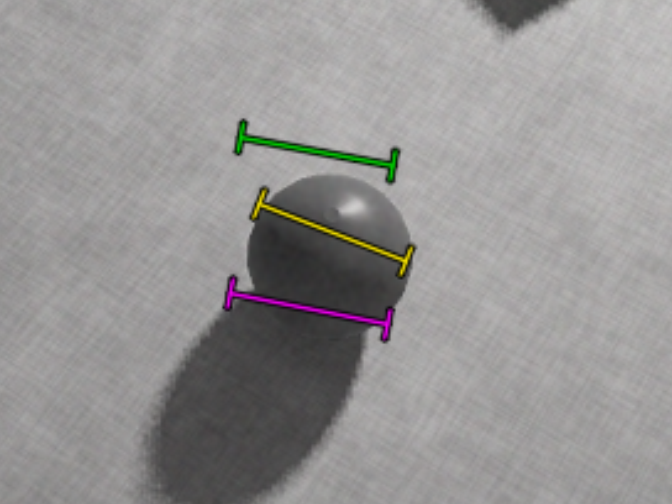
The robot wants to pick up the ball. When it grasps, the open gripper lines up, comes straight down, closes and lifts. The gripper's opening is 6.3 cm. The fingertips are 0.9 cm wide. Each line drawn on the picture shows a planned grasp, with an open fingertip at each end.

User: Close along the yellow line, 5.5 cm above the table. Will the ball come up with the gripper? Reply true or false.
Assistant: false
